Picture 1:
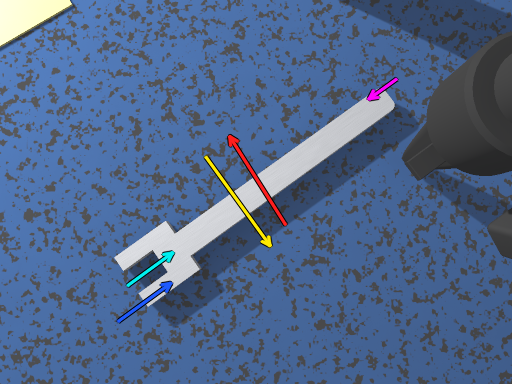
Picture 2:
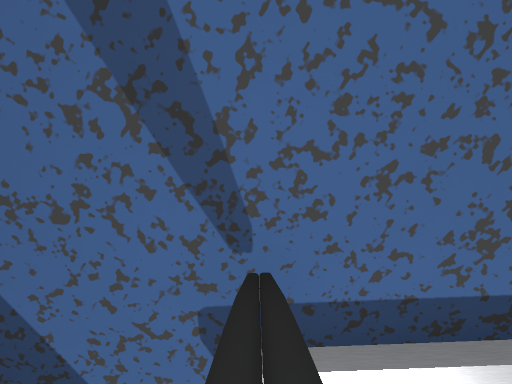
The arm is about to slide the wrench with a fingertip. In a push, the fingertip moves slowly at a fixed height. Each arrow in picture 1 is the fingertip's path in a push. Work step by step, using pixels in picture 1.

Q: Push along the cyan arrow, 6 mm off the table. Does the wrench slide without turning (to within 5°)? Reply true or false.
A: Center of mass: [251, 196]
Path: [128, 285] to [172, 252]
Looking along the push, its line passes 1 mm left of the center of mass.
That leaves almost no lever to turn it.
Answer: true
